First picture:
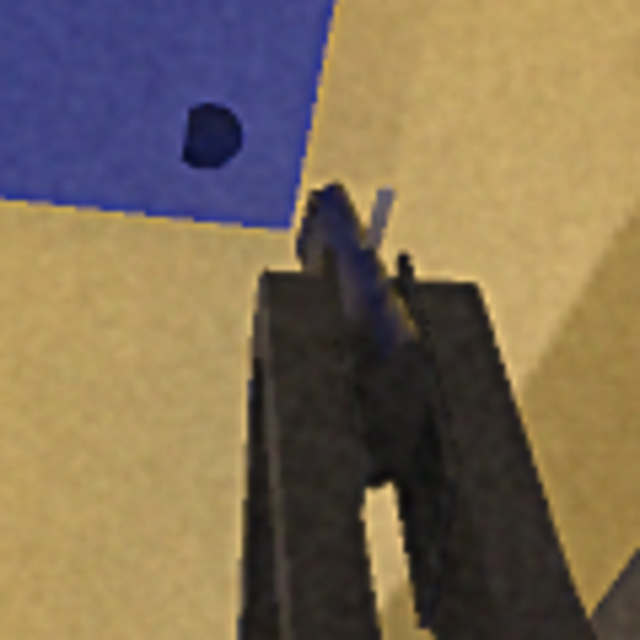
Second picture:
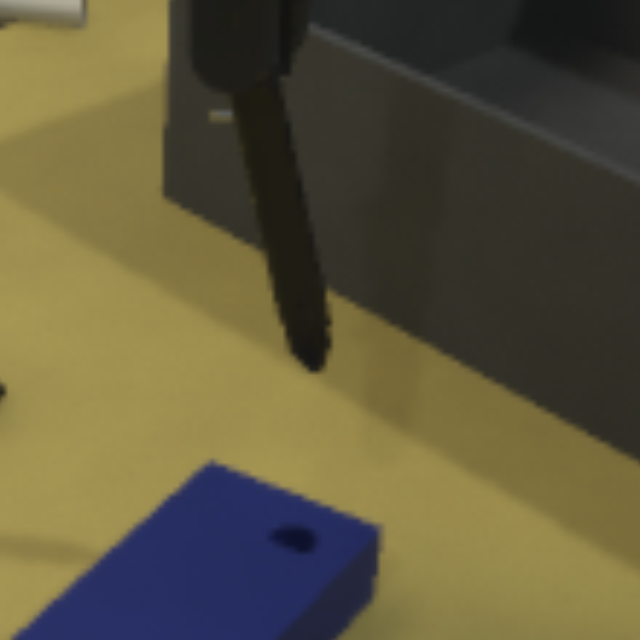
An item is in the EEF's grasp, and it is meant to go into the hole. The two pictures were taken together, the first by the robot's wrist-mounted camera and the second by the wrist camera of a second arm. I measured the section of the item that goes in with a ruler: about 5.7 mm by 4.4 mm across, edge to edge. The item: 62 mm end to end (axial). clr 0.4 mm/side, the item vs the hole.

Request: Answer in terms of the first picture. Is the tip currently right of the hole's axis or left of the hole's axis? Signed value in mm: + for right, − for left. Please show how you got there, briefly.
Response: Tip at (318, 217), hole at (207, 137)
Gap along the axis ≈ 21.3 mm
Pushed straight in, it lands at (303, 113)
Its miss has a component of 97.7 px right
Scale that way ≈ 11.0 px/mm
Offset = 97.7 / 11.0 = 8.9 mm
Answer: 8.9
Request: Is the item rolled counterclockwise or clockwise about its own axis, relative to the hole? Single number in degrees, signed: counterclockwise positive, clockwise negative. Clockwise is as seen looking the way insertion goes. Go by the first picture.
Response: -6
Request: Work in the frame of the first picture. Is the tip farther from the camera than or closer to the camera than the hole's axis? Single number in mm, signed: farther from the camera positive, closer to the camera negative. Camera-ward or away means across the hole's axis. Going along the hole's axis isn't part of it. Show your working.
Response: The first picture: tip at (318, 217), hole at (207, 137)
The second picture: tip at (315, 369), hole at (293, 539)
Let g be the gap along the axis, d the offset away from the first picture's camera, and s the offset to the right in the first picture
s ≈ 8.9 mm
In the first picture it looks 7.0 mm out along the axis: 0.4 g + 0.91 d - 0.06 s = 7.0
In the second picture it looks 22.4 mm out along the axis: 0.8 g - 0.12 d + 0.59 s = 22.4
Solving: g = 21.3 mm, d = -1.1 mm
Answer: -1.1
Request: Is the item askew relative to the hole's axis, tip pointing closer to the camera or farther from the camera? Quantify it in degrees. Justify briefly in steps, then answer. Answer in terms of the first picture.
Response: Tip at (318, 217)
50 mm back along its center line: (373, 362)
If it were straight, that would be at (373, 586)
The difference has a component of 203.5 px closer to the camera
At about 14.25 px/mm, that's 203.5 / 14.25 = 14.3 mm
Its tail end leans asin(14.3 / 50) = 17° that way, so its tip points farther from the camera
Answer: farther, 17°
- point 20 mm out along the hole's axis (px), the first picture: (211, 235)
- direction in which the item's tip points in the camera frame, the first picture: [0.11, -0.28, 0.95]
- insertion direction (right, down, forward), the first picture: [0.09, -0.54, 0.84]
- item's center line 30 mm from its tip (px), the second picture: (269, 156)
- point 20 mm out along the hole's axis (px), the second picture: (305, 414)
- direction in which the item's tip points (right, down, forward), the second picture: [0.25, 0.83, 0.50]
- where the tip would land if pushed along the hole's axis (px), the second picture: (302, 500)
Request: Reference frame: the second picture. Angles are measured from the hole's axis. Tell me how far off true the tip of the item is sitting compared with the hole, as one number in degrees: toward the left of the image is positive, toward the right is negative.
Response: -16°
